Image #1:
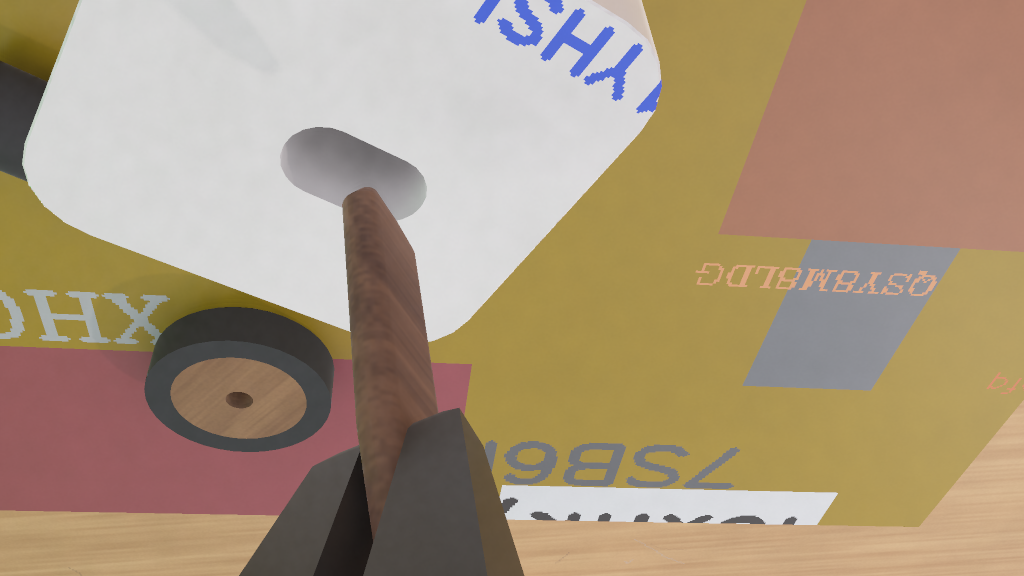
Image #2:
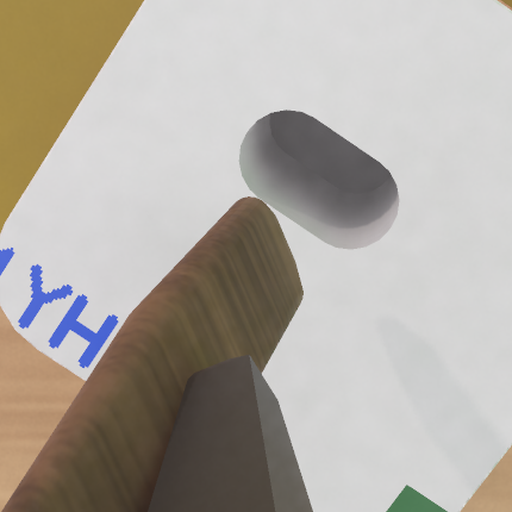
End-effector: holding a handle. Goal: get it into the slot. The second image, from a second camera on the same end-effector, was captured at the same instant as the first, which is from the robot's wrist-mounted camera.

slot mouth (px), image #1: (355, 176)
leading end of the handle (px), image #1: (377, 211)
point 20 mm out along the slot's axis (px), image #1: (344, 285)
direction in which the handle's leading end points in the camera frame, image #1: [-0.17, -0.66, 0.73]
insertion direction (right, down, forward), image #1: [-0.05, -0.72, 0.69]
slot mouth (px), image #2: (319, 180)
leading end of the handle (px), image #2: (275, 243)
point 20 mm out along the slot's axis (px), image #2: (307, 216)
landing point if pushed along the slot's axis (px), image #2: (285, 219)
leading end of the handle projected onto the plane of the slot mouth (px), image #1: (381, 147)
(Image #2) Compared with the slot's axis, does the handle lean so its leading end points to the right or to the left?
right
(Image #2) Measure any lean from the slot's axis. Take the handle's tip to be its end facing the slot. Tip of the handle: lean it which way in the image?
Left
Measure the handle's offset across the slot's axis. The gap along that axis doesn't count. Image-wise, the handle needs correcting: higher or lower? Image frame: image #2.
Higher
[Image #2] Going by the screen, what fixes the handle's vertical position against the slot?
Bring it higher
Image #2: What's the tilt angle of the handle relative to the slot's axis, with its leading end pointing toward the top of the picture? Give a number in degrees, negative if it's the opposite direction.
4
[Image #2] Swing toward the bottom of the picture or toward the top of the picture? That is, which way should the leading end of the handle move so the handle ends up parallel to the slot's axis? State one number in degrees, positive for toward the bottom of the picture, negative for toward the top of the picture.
4
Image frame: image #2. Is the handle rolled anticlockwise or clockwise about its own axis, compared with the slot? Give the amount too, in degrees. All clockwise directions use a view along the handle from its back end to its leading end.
clockwise, 34 degrees
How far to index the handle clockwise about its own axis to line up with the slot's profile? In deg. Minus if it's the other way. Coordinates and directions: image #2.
-34
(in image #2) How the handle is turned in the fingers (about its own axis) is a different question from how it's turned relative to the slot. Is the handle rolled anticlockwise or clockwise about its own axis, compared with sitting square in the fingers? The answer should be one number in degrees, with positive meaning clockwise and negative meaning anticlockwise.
3
